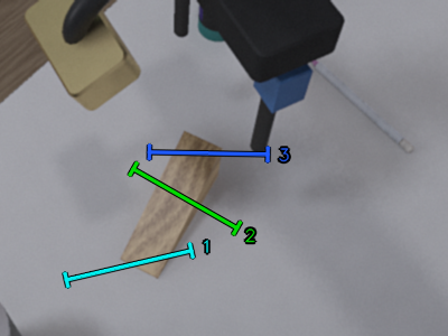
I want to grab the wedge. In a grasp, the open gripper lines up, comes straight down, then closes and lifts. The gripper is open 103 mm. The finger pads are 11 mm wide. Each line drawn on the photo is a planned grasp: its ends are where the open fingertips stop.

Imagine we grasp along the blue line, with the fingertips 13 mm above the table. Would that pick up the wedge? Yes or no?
No
